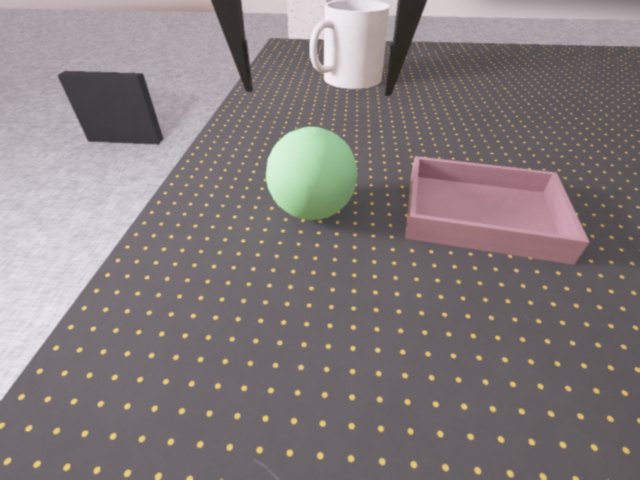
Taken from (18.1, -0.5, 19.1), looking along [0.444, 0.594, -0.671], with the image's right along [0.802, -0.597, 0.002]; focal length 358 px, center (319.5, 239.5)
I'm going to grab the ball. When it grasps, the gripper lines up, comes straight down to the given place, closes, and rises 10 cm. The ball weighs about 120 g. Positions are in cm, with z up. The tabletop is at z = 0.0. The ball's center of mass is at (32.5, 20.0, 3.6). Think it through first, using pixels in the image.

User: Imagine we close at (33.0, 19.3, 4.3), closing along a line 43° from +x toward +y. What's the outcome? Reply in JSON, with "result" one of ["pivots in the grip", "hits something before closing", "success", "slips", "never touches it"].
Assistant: Open fingertips: (308, 204) and (330, 140)
Their height above the table: 4.3 cm
Way in: clear.
The fingers overlap it by 2.9 cm from their tips.
Width at the pads: 6.9 cm
Once gripped, the pads press on it about 15° from head-on.
Weight: about 120 g
Center of mass: (311, 174), 0.8 cm horizontally from the middle of where it's gripped
The pads can hold that.
Answer: {"result": "success"}
